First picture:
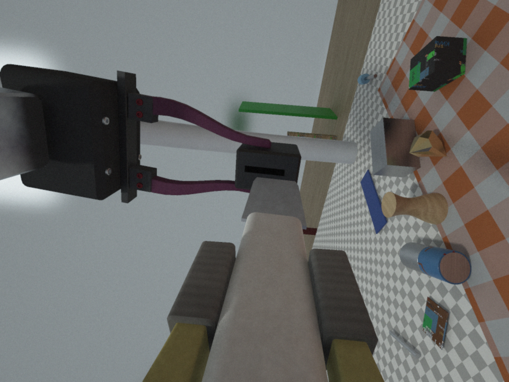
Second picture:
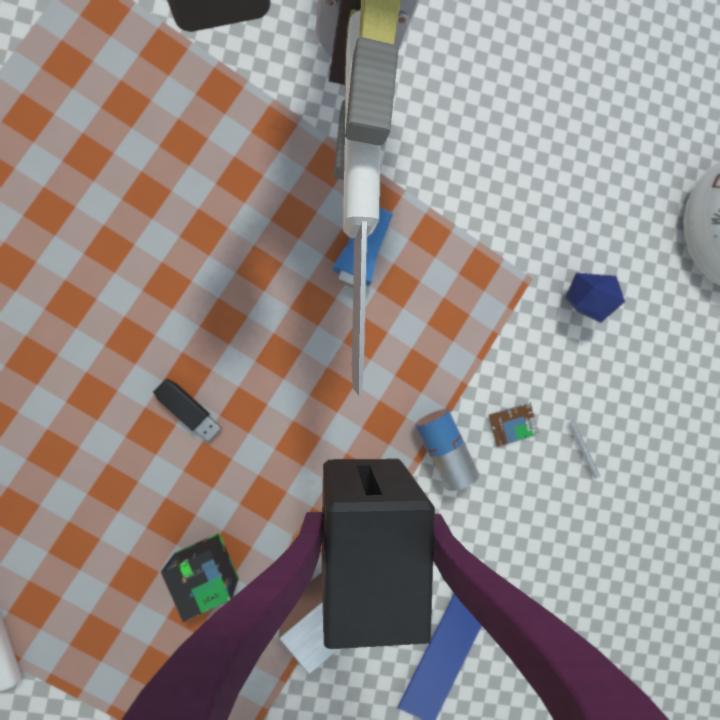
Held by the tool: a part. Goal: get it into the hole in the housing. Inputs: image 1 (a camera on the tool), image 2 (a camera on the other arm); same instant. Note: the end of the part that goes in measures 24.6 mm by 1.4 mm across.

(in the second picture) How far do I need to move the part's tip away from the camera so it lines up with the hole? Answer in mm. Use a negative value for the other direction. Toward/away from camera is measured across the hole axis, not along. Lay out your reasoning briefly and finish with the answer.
The second picture: tip at [356, 391], hole at [368, 478]
The first picture: tip at [275, 179], hole at [264, 170]
Let g be the gap along the axis, d the offset away from the second picture's camera, and s the offset to the right in the second picture
s ≈ -4.2 mm
In the second picture it looks 27.1 mm out along the axis: 0.95 g + 0.31 d + 0.01 s = 27.1
In the first picture it looks 7.6 mm across the axis (right is positive): 1.0 d - 0.01 s = 7.6
Solving: g = 26.1 mm, d = 7.6 mm
Final answer: -7.6

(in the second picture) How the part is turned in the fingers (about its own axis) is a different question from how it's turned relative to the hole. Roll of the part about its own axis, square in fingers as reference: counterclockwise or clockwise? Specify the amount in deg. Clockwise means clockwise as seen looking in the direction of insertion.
Clockwise, 4°

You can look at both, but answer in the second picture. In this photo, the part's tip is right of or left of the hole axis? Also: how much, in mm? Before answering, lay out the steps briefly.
Tip at [356, 391], hole at [368, 478]
Gap along the axis ≈ 26.1 mm
Pushed straight in, it lands at [355, 470]
Its miss has a component of 13.2 px left
Scale that way ≈ 3.13 px/mm
Offset = 13.2 / 3.13 = 4.2 mm
Final answer: Left, 4.2 mm

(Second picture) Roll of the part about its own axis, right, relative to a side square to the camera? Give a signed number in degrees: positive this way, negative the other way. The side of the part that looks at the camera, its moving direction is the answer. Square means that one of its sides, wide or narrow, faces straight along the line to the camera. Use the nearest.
6
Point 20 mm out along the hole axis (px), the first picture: [262, 180]
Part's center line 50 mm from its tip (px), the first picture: [273, 222]
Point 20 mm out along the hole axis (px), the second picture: [369, 414]
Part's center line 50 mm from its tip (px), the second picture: [359, 236]
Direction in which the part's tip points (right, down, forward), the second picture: [-0.02, 1.00, 0.05]
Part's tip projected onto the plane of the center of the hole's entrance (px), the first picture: [276, 167]

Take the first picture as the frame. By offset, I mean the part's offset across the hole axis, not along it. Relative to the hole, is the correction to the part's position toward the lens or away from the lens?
Away from the lens

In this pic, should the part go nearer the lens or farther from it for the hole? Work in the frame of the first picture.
Farther
